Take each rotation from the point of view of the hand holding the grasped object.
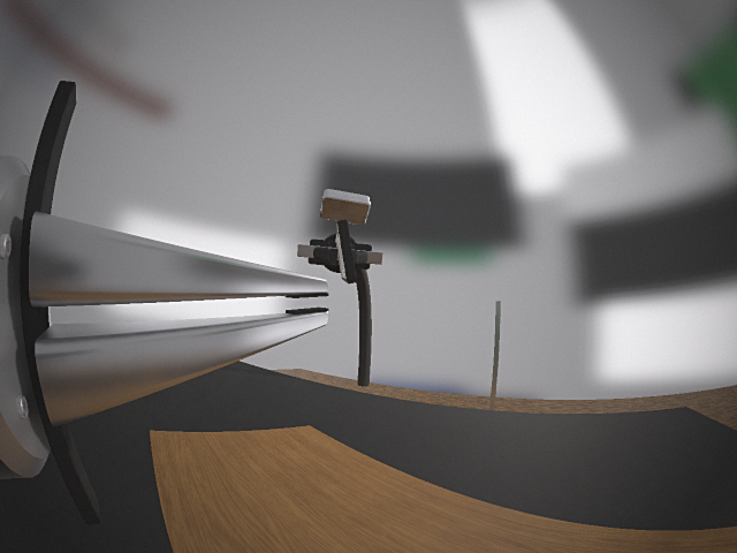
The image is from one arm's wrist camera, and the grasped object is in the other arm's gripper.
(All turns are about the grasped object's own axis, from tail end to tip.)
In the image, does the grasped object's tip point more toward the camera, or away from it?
Toward
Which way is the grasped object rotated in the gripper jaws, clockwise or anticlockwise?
Clockwise
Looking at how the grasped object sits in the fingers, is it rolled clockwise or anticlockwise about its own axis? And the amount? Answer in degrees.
15° clockwise
